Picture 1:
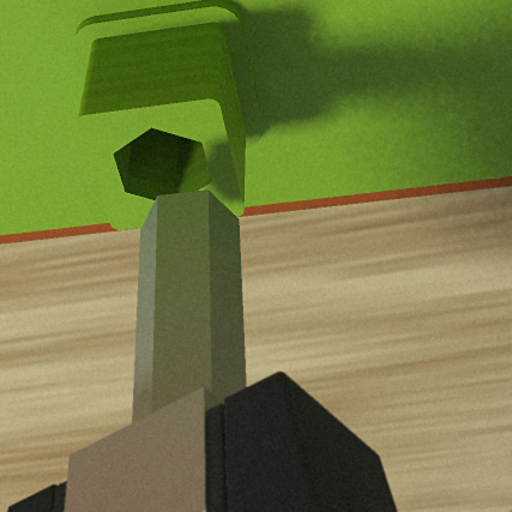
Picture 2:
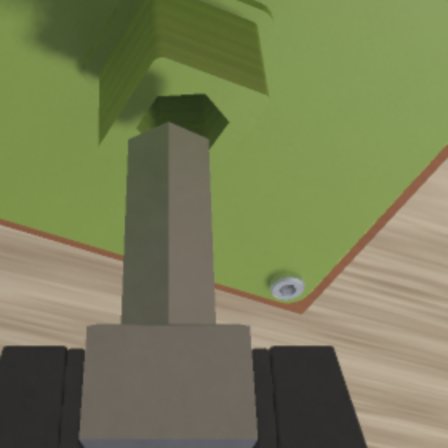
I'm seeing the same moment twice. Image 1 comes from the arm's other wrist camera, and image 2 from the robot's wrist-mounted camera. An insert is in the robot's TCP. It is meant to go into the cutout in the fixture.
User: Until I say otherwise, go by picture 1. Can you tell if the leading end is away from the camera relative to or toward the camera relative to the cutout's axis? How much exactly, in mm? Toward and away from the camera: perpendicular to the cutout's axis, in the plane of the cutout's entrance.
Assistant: 1 mm away
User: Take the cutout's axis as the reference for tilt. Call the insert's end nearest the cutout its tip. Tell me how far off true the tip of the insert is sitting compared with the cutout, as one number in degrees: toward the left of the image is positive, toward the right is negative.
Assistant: 3°
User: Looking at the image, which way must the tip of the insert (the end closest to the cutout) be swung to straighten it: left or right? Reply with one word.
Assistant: right
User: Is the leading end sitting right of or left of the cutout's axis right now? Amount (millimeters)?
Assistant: 3 mm right
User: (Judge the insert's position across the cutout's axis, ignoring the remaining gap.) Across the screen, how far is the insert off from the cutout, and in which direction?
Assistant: 3 mm to the right
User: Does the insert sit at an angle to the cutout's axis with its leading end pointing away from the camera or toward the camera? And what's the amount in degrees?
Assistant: 1 degree away
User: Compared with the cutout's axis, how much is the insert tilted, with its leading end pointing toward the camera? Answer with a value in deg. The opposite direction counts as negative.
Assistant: -1
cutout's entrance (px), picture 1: (162, 167)
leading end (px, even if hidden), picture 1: (189, 221)
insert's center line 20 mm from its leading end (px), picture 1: (189, 372)
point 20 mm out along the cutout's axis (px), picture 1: (149, 306)
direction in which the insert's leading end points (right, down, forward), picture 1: [0.00, -0.66, 0.75]
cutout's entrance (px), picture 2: (182, 125)
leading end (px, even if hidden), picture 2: (168, 153)
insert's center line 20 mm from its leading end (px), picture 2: (168, 291)
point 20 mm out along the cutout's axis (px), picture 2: (192, 254)
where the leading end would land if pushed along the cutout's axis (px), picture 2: (165, 109)
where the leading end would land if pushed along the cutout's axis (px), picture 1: (192, 174)
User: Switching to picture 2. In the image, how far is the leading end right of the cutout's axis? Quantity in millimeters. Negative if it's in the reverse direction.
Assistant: -2
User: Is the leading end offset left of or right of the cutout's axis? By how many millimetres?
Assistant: 2 mm left
